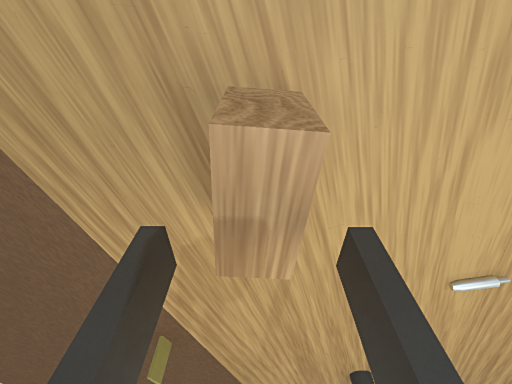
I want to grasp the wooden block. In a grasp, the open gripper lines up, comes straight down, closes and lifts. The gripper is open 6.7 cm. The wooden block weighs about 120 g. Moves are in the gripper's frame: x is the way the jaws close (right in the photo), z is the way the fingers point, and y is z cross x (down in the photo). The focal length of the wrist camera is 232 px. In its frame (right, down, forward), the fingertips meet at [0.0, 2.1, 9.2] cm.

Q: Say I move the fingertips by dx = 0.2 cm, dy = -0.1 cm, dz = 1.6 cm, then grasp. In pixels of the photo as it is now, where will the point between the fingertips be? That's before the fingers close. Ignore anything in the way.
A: [261, 217]

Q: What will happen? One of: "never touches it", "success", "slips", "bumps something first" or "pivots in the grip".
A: success

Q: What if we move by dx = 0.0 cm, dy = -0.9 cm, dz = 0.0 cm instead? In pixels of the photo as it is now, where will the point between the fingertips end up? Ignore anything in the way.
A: [256, 229]

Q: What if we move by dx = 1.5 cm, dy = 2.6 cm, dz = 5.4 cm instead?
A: [280, 209]

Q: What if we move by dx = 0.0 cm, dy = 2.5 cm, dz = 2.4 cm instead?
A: [256, 242]

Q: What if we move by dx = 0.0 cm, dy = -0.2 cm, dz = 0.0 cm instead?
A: [256, 242]
